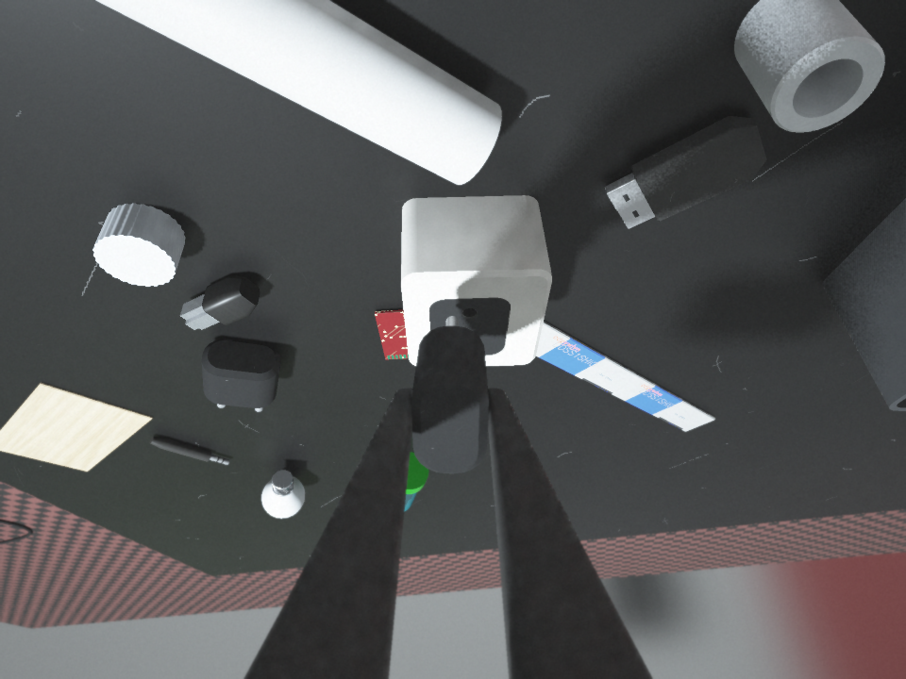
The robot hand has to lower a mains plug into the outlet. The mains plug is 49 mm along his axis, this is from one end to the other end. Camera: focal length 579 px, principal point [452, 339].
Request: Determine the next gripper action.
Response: Tilt the mains plug's rear end 27 degrees further from the camera, pivoting on its leading end. Move the mains plug 6.4 mm to the right and 6.2 mm further from the camera. Then slide it straight in.
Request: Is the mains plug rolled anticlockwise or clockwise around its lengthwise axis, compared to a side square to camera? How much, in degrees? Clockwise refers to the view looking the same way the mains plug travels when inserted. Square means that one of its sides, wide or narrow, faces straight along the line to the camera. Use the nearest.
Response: Anticlockwise, 1 degree
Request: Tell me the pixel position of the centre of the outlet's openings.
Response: [469, 329]
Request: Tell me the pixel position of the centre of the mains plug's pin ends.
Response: [452, 345]
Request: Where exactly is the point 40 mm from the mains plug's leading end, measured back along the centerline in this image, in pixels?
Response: [450, 411]
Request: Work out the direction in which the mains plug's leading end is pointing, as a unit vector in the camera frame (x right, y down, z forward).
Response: [0.01, -0.46, 0.89]
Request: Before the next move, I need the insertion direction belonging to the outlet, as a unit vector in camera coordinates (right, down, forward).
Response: [-0.04, -0.81, 0.58]
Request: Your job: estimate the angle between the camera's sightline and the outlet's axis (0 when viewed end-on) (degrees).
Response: 54 degrees
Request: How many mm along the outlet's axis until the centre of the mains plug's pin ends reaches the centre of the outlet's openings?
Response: 11.2 mm
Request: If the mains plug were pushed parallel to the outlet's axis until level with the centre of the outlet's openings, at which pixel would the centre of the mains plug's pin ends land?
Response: [451, 320]
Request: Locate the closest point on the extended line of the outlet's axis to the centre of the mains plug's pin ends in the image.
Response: [470, 354]
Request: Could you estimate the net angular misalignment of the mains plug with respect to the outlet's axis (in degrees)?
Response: 27 degrees
